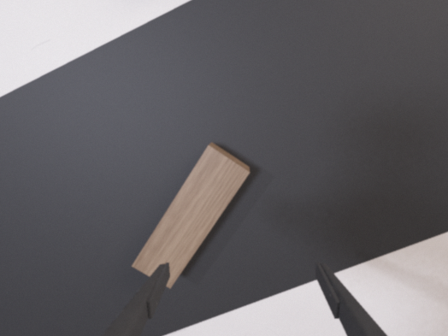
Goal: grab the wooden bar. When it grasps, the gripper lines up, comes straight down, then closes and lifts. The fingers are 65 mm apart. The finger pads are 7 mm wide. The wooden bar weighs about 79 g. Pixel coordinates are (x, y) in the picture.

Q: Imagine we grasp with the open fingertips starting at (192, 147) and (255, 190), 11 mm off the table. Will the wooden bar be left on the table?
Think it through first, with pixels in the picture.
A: Way in: clear.
The fingers overlap it by 15 mm from their tips.
Width at the pads: 38 mm
Once gripped, the pads press on it head-on.
Weight: about 79 g
Center of mass: (190, 216), 51 mm horizontally from the middle of where it's gripped
The pads can hold that.
Answer: No.
